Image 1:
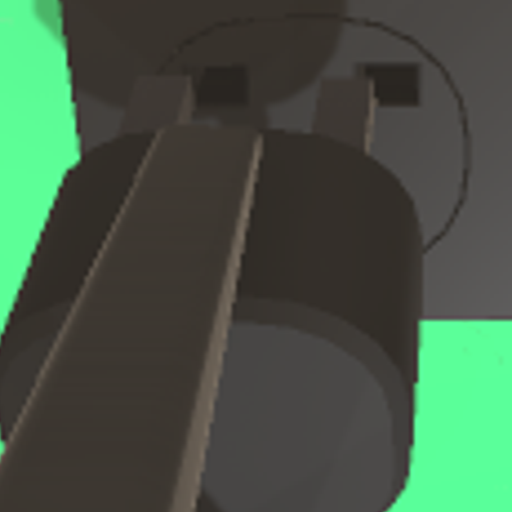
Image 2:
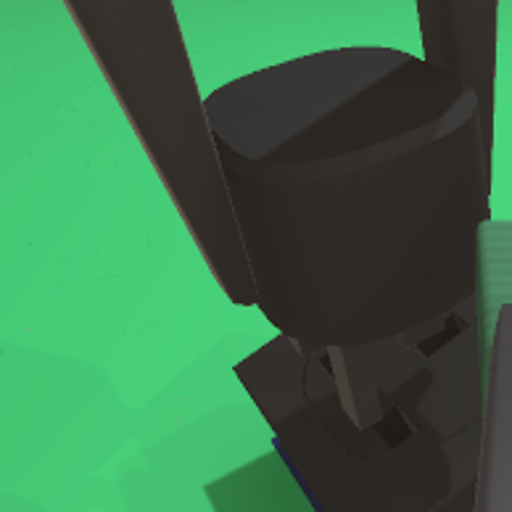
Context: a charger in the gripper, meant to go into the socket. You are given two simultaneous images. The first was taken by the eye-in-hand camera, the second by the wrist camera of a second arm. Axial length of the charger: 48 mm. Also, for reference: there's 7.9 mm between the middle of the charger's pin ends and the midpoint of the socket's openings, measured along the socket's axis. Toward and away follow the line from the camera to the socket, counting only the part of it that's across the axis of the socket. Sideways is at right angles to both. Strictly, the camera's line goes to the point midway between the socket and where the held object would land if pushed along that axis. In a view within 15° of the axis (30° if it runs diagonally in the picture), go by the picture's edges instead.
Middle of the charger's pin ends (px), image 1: [265, 150]
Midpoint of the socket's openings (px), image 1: [306, 152]
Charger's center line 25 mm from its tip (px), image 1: [235, 286]
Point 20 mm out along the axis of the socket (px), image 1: [288, 222]
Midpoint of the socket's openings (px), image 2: [406, 358]
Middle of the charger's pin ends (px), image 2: [382, 353]
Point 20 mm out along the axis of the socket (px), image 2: [364, 280]
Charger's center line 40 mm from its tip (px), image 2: [338, 144]
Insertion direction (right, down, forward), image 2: [0.33, 0.75, 0.57]
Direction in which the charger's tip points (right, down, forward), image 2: [0.13, 0.85, 0.51]
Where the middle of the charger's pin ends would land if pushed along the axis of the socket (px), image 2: [399, 383]
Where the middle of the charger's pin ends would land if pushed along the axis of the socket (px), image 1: [273, 125]
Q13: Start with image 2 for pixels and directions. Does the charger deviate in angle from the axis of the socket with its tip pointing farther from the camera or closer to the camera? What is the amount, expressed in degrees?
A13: Closer, 1°
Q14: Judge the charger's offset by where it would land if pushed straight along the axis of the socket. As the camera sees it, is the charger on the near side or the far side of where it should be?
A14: the near side
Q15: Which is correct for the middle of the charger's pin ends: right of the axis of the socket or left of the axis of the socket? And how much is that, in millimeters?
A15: Left, 3.2 mm
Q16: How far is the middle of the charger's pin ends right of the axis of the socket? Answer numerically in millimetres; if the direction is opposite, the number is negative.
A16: -3.2
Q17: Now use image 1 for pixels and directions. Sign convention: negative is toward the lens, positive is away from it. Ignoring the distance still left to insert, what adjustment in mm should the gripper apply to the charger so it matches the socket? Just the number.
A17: 2.6
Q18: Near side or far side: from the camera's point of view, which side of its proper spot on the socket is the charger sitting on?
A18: Near side
